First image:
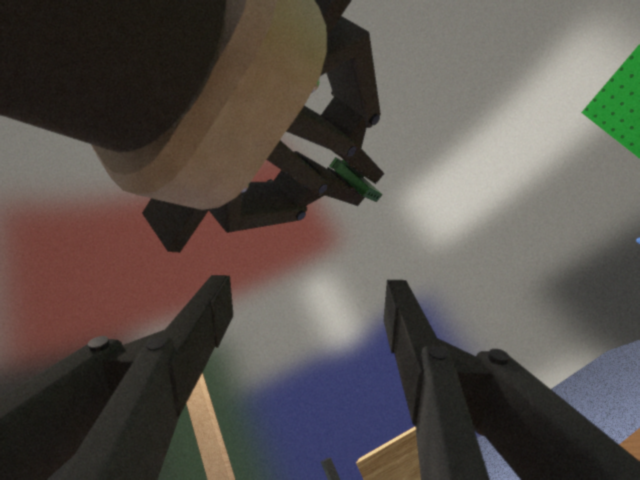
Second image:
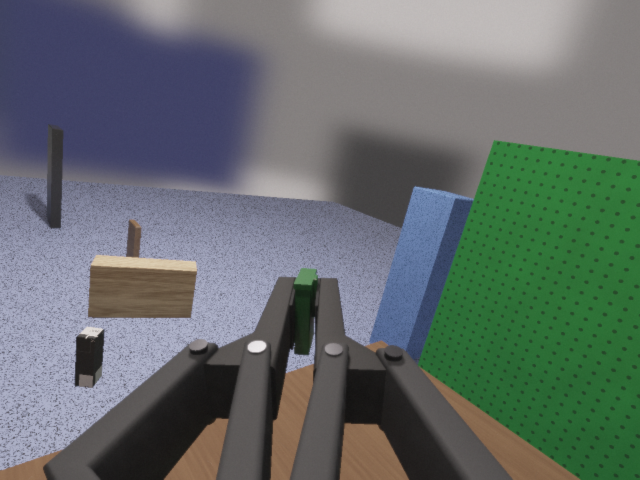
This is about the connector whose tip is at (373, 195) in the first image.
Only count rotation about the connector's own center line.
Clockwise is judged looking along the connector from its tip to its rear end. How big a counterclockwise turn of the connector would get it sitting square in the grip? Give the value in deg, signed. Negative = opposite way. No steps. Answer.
-4
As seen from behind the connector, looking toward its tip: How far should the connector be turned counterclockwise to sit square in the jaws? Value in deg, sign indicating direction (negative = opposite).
4
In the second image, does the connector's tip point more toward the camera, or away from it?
away
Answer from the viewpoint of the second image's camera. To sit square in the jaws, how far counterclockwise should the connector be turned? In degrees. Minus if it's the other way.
4
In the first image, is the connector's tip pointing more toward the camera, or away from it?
toward
